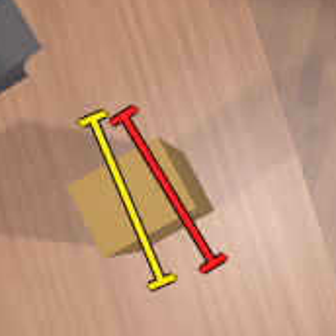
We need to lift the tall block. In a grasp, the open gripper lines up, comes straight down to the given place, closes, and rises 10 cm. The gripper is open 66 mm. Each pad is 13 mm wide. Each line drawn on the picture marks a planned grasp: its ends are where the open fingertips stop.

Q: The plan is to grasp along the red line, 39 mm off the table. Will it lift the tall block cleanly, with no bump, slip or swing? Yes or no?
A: Yes
